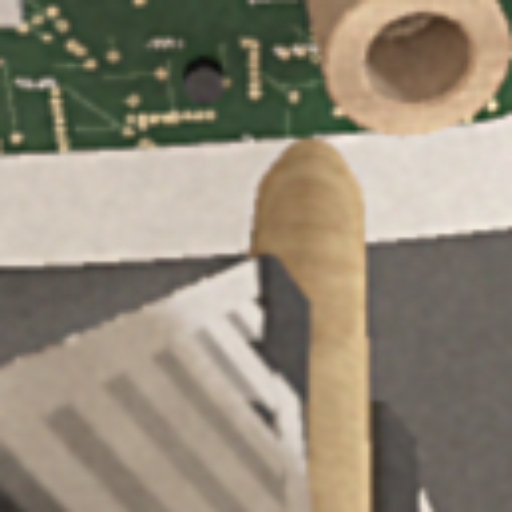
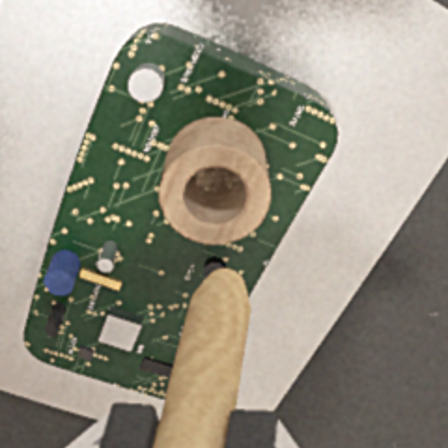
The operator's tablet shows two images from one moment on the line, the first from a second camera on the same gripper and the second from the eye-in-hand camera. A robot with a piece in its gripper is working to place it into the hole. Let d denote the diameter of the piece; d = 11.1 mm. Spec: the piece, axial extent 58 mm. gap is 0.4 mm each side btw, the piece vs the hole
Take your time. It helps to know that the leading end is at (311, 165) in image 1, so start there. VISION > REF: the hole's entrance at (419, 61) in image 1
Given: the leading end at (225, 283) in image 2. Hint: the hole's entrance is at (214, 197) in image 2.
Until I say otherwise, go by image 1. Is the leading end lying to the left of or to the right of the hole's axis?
Left

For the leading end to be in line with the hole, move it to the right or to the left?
Right
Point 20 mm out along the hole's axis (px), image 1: (460, 176)

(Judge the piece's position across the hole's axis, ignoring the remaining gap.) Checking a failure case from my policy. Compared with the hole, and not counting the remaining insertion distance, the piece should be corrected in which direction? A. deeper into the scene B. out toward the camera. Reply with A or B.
B
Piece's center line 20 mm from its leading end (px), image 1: (305, 281)

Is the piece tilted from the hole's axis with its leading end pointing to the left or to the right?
Right
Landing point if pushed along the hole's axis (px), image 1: (304, 129)
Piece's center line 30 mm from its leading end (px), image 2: (199, 410)
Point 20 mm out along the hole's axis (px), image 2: (213, 255)

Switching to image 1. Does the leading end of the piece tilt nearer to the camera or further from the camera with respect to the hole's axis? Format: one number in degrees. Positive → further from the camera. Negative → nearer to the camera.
+8

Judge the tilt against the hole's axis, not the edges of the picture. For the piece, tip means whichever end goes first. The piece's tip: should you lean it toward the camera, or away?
toward
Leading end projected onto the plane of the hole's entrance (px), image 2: (225, 264)
